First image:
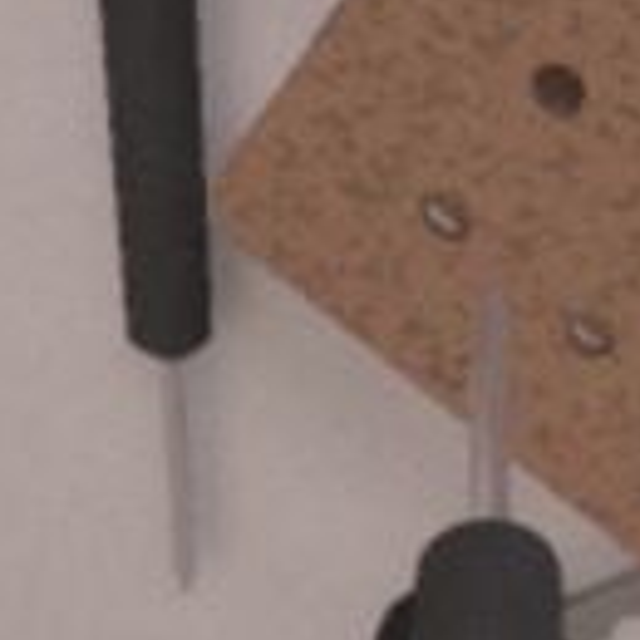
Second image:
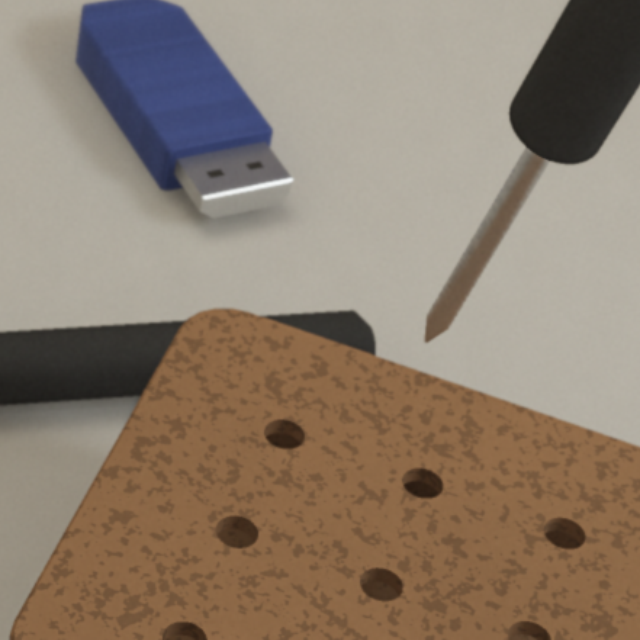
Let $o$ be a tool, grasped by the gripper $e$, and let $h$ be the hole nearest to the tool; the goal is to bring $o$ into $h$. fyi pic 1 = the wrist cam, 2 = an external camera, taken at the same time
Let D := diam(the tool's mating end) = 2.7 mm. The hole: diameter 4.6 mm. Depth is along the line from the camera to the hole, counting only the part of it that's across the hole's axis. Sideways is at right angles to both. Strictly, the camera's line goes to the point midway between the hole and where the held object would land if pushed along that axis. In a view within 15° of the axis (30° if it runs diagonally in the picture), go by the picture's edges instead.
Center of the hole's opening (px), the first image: (557, 89)
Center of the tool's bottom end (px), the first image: (491, 281)
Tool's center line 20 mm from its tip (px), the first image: (489, 426)
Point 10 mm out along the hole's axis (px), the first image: (526, 149)
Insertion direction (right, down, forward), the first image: [0.26, -0.69, 0.67]
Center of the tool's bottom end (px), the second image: (426, 341)
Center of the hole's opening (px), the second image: (422, 483)
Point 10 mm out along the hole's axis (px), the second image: (439, 418)
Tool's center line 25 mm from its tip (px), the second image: (509, 202)
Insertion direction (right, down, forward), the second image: [-0.12, 0.79, 0.60]
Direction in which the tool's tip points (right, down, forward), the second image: [-0.24, 0.61, 0.75]
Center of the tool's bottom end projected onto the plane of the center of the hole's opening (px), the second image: (388, 490)
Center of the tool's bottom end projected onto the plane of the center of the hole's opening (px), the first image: (561, 138)
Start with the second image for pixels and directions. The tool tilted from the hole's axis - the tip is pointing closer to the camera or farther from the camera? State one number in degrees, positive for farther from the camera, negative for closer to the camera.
11
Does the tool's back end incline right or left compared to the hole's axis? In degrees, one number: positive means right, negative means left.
10
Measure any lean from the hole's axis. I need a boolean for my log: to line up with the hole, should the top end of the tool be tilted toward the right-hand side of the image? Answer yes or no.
no
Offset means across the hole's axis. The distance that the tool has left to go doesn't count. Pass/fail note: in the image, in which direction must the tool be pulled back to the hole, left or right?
Right
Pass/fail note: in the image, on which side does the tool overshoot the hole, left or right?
Left
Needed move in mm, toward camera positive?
-2.5 mm
